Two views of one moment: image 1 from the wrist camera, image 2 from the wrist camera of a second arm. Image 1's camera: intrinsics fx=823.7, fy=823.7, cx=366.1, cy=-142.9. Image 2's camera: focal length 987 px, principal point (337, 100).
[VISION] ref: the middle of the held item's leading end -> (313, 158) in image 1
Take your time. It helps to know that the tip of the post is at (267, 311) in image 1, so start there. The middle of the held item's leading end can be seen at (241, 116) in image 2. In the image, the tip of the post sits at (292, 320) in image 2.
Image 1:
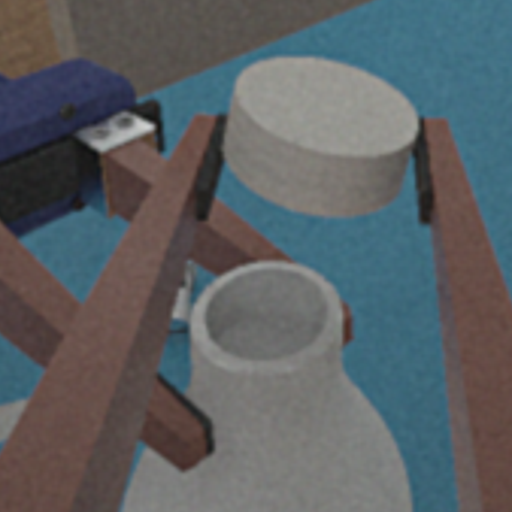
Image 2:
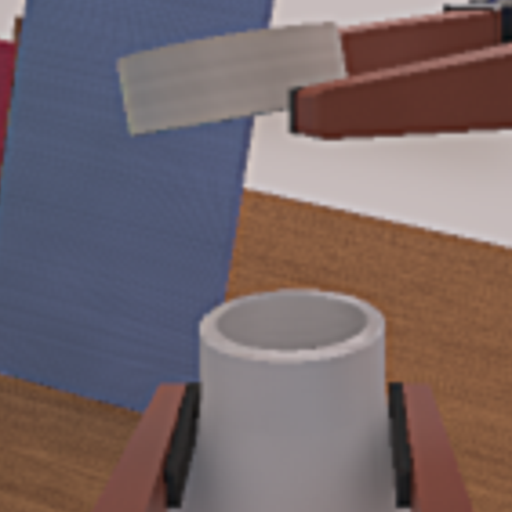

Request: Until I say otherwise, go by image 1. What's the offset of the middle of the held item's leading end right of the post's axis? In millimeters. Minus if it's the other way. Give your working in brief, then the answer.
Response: Leading end at (313, 158), post at (267, 311)
Gap along the axis ≈ 30.3 mm
Pushed straight on, it lands at (312, 303)
Its miss has a component of 45.6 px right
Scale that way ≈ 5.41 px/mm
Offset = 45.6 / 5.41 = 8.4 mm
Answer: 8.4
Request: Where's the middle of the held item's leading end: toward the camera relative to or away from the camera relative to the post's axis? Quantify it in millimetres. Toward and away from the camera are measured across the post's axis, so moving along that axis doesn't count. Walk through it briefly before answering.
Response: Image 1: leading end at (313, 158), post at (267, 311)
Image 2: leading end at (241, 116), post at (292, 320)
Let g be the gap along the axis, d the offset away from image 1's camera, and s the offset to the right in image 1
s ≈ 8.4 mm
In image 1 it looks 23.5 mm out along the axis: 0.75 g + 0.66 d - 0.02 s = 23.5
In image 2 it looks 30.0 mm out along the axis: 0.93 g - 0.26 d + 0.25 s = 30.0
Solving: g = 30.4 mm, d = 1.3 mm
Answer: away, 1.3 mm
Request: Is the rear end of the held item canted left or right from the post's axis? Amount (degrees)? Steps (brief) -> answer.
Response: Leading end at (313, 158)
10 mm back along its center line: (326, 108)
If it were straight, that would be at (314, 107)
The difference has a component of 12.1 px right
At about 5.66 px/mm, that's 12.1 / 5.66 = 2.1 mm
Its rear end leans asin(2.1 / 10) = 12° that way, so its leading end points left
Answer: right, 12°
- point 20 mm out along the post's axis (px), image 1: (266, 215)
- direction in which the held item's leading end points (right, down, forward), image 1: [-0.23, 0.95, 0.19]
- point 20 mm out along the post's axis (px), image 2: (289, 190)
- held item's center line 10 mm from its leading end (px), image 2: (229, 51)
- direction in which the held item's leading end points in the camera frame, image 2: [0.17, 0.98, 0.01]
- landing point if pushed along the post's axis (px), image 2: (246, 310)
